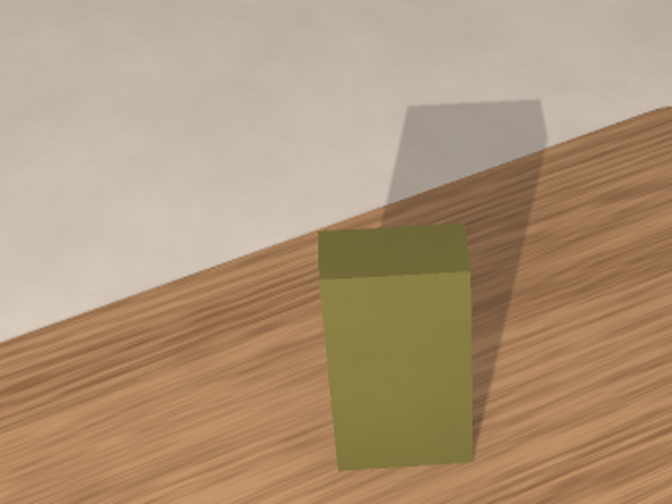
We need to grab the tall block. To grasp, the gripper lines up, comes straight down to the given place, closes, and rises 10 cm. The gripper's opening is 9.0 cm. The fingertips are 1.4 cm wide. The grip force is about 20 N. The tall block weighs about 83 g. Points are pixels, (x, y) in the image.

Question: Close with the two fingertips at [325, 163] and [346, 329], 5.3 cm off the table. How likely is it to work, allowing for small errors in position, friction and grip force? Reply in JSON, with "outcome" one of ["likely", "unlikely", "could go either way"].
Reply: {"outcome": "unlikely"}
